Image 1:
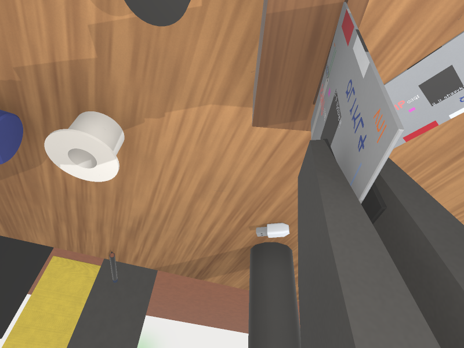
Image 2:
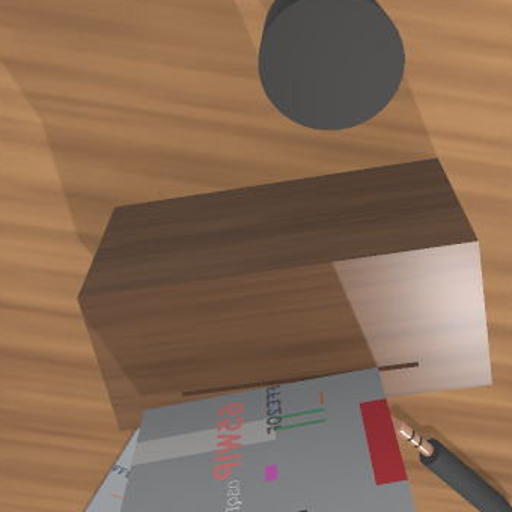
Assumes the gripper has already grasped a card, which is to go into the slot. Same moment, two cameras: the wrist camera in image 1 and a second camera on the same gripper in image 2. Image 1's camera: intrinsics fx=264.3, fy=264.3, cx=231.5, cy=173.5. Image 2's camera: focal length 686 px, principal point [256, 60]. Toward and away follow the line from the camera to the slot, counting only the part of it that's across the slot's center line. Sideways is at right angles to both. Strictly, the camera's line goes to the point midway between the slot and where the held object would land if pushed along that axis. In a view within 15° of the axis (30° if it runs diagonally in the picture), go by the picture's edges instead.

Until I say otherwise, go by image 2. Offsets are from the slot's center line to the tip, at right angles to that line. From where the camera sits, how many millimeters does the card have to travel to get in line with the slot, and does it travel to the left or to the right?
8.7 mm, to the right
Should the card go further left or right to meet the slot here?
right
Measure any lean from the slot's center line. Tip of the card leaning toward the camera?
No
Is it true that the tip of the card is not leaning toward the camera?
Yes
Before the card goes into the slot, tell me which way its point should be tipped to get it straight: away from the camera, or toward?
Toward
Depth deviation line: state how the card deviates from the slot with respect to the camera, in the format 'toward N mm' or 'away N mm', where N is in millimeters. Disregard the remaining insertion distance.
away 1.6 mm
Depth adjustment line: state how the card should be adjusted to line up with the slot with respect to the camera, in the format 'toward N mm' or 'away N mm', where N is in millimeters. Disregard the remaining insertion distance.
toward 1.6 mm
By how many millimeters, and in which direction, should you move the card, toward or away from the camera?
1.6 mm toward the camera
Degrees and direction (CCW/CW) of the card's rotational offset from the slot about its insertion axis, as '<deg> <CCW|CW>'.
2 CCW
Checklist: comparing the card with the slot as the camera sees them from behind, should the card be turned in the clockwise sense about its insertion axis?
Yes
